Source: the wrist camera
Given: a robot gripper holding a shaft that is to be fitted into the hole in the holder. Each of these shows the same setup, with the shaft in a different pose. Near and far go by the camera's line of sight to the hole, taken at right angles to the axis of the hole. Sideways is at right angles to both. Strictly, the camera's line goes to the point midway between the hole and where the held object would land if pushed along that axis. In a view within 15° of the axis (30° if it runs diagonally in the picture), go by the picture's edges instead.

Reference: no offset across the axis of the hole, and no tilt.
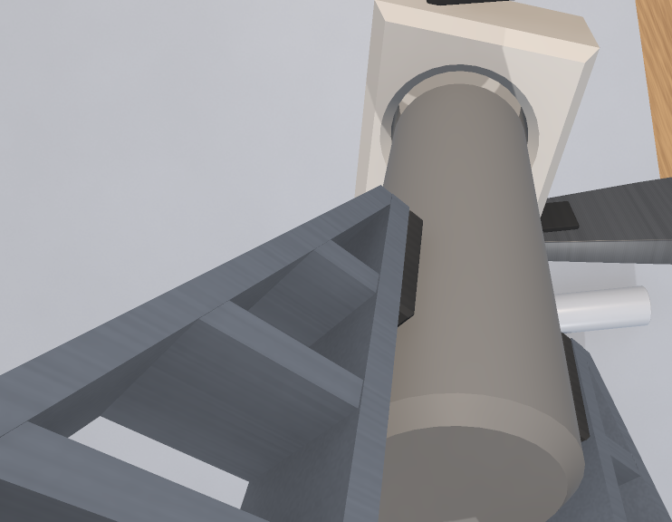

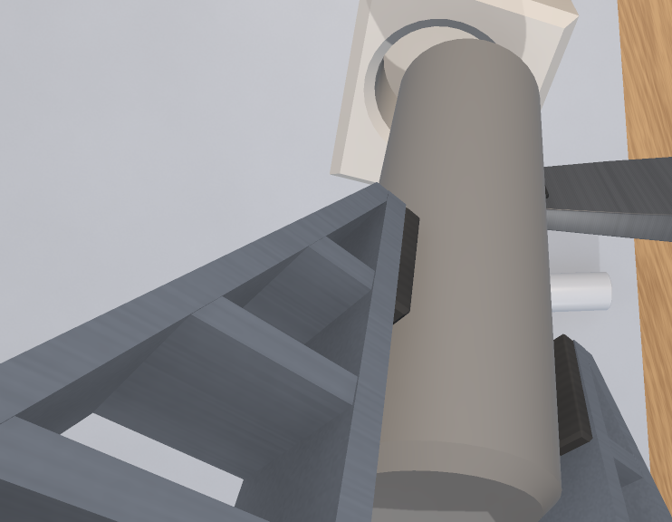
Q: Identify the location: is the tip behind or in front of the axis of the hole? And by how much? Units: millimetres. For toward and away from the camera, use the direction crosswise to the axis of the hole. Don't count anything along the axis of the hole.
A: In front, 5 mm
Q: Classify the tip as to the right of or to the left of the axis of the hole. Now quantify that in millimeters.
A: Right, 6 mm
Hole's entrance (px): [440, 98]
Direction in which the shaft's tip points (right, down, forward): [0.05, -0.77, 0.64]

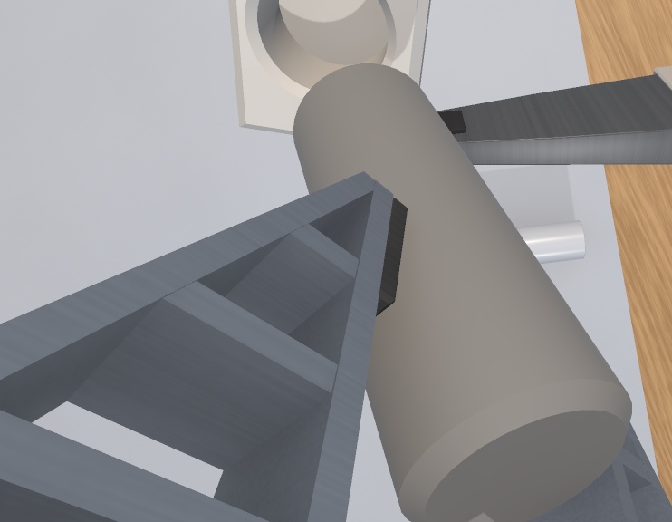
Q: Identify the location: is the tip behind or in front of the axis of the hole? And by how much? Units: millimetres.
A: Behind, 3 mm
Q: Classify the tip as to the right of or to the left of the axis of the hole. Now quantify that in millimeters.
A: Right, 14 mm
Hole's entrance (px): [321, 34]
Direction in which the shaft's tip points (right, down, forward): [-0.35, -0.64, 0.68]

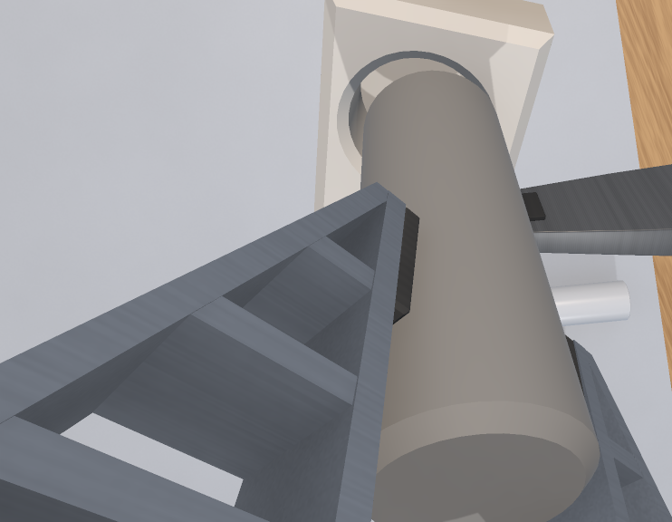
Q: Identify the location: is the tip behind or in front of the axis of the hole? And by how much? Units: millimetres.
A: In front, 1 mm
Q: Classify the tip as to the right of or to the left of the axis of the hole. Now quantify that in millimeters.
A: Right, 3 mm
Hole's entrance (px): [417, 131]
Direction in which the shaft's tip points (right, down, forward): [-0.10, -0.66, 0.74]
